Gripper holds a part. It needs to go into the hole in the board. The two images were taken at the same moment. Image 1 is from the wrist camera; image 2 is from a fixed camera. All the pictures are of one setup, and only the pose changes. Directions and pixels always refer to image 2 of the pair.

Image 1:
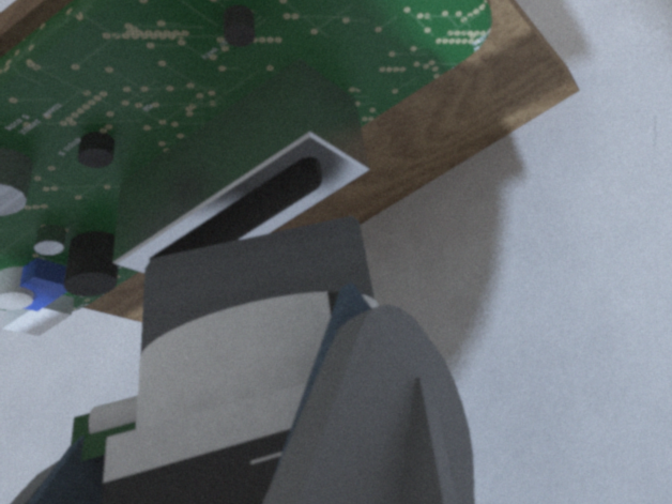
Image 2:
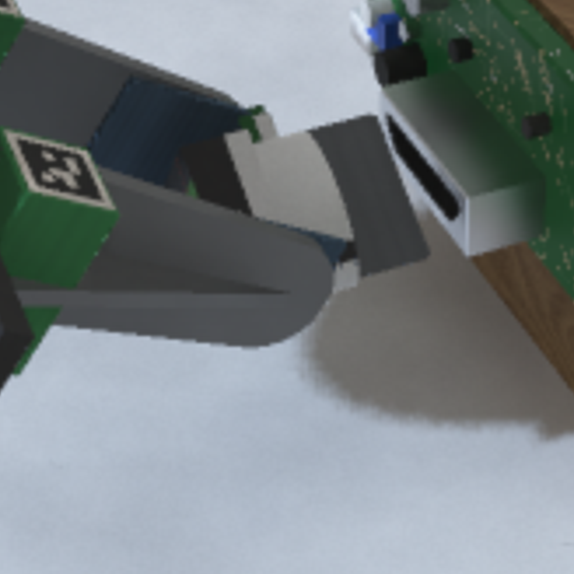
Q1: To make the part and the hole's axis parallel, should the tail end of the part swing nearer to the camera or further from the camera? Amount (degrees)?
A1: further, 1°
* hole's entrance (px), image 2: (421, 170)
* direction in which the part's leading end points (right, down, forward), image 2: [0.90, -0.22, 0.39]

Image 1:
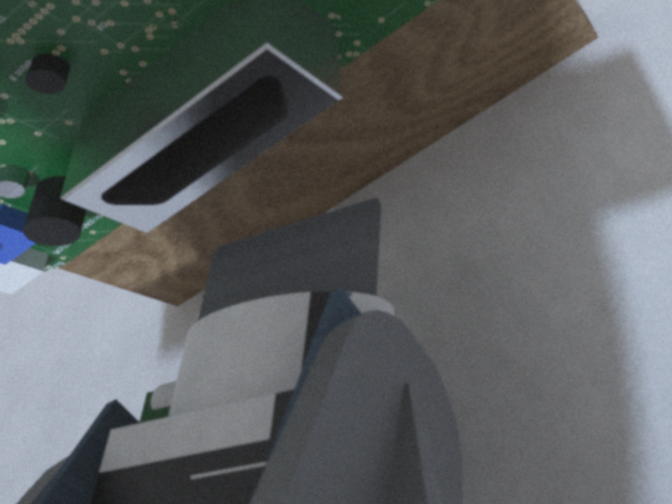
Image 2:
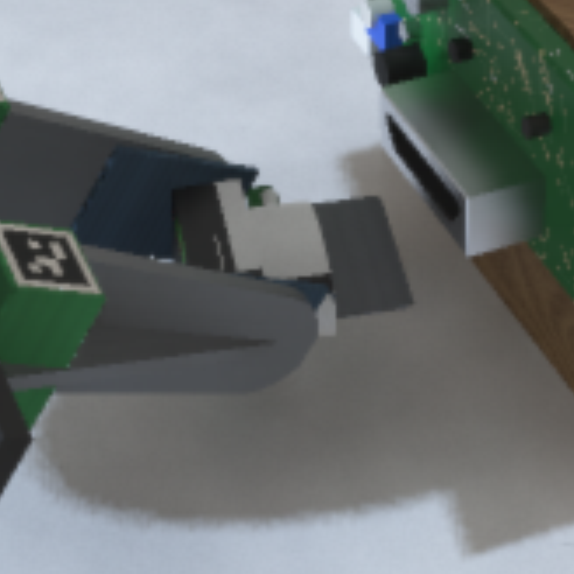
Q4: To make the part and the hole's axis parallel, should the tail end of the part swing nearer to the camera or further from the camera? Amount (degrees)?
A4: nearer, 9°
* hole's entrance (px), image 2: (421, 170)
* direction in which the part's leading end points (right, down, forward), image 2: [0.97, -0.11, 0.22]

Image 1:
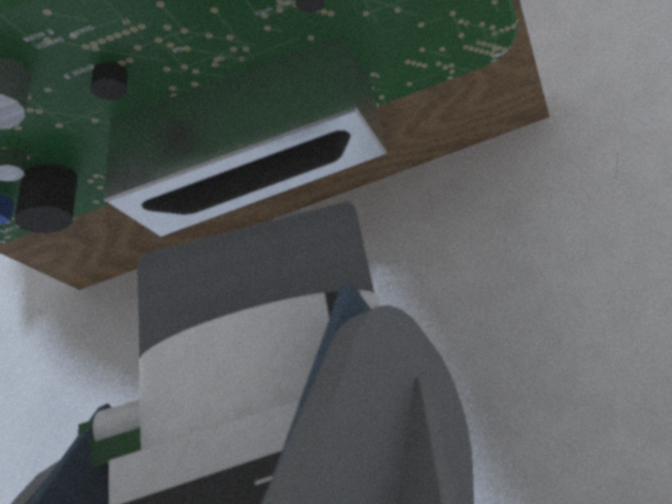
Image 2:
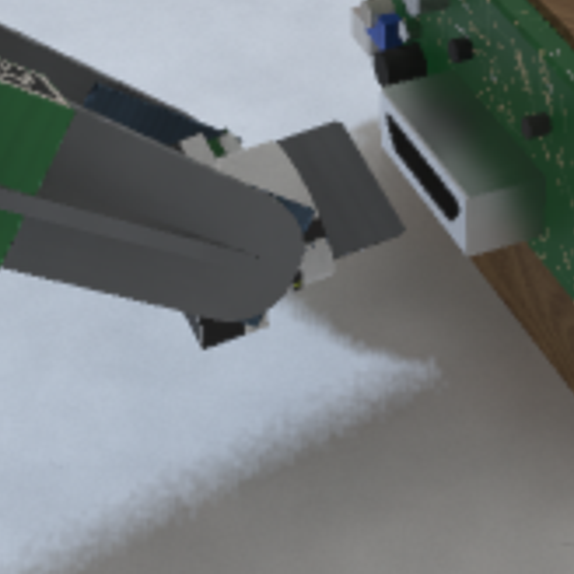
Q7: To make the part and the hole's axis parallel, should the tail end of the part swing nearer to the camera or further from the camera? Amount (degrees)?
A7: nearer, 3°
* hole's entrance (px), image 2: (421, 170)
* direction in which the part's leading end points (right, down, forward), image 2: [0.90, -0.30, 0.33]

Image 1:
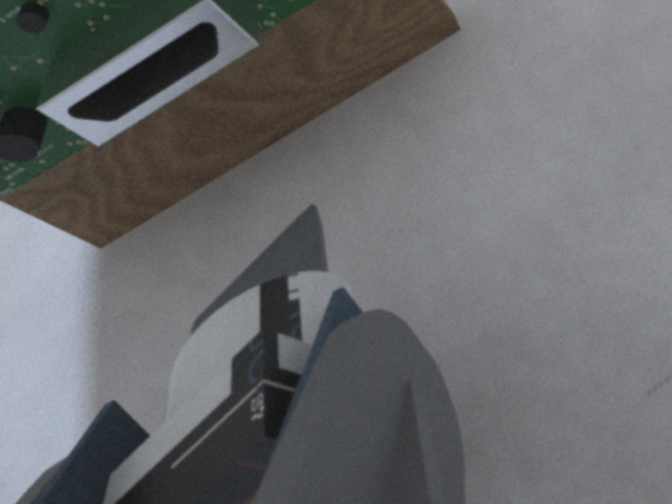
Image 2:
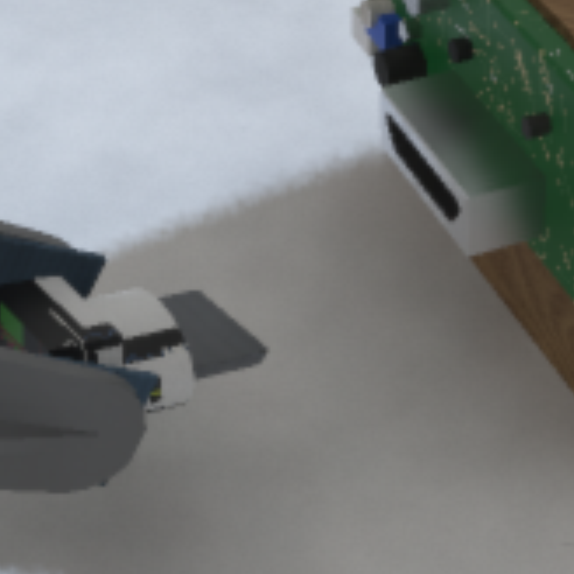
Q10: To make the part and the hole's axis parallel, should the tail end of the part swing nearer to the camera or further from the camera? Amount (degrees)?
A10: further, 8°
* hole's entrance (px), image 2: (421, 170)
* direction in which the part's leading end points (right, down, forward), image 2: [0.86, -0.14, 0.50]
